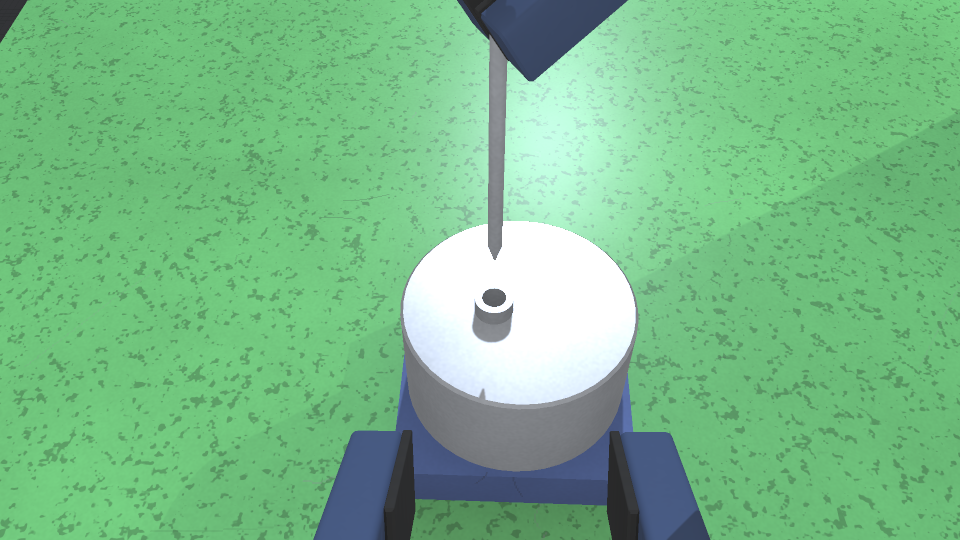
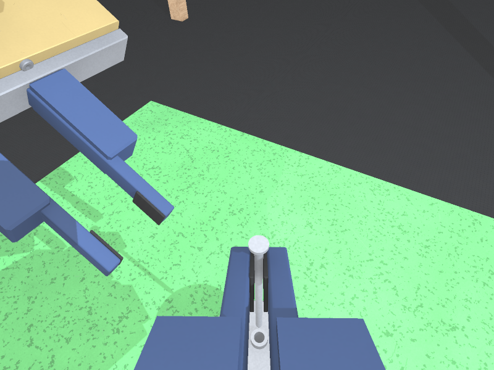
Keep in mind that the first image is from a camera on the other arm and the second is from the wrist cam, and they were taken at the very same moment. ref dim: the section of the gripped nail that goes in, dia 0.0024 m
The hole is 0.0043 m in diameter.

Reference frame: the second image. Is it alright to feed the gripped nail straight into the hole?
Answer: Yes. It's lined up and straight, so guide it straight in.
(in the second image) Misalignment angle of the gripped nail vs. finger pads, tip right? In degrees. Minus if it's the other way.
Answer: 0
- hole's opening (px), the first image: [494, 297]
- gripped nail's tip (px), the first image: [494, 259]
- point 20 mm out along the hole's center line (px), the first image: [496, 219]
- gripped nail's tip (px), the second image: [258, 327]
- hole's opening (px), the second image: [259, 337]
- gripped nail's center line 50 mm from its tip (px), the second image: [258, 259]
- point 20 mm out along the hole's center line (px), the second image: [259, 318]
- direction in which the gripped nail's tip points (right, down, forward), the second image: [0.03, 0.69, 0.73]
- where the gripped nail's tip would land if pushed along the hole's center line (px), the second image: [258, 336]
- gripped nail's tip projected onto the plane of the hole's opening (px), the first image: [493, 298]
